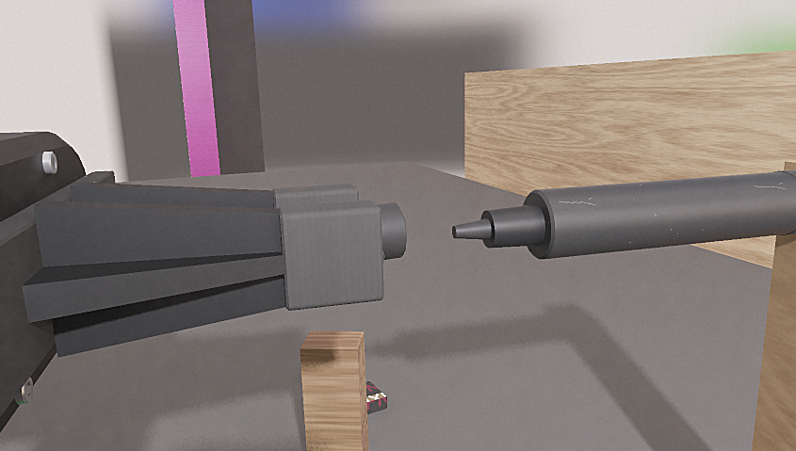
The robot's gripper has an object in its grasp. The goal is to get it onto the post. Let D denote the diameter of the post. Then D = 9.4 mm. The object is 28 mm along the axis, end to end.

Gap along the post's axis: 11 mm

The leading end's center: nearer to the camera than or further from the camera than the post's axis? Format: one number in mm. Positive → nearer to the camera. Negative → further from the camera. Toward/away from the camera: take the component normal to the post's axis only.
-6

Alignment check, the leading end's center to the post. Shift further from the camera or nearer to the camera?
Nearer
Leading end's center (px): [397, 229]
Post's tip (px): [454, 232]
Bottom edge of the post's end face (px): [454, 238]
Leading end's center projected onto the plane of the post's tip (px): [444, 225]
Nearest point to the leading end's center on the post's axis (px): [404, 236]

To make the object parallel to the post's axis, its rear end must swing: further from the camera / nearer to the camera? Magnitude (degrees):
Further, 6°

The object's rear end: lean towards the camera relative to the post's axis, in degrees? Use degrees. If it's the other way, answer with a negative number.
6
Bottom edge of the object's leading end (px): [400, 257]
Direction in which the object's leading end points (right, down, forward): [0.93, -0.11, 0.34]
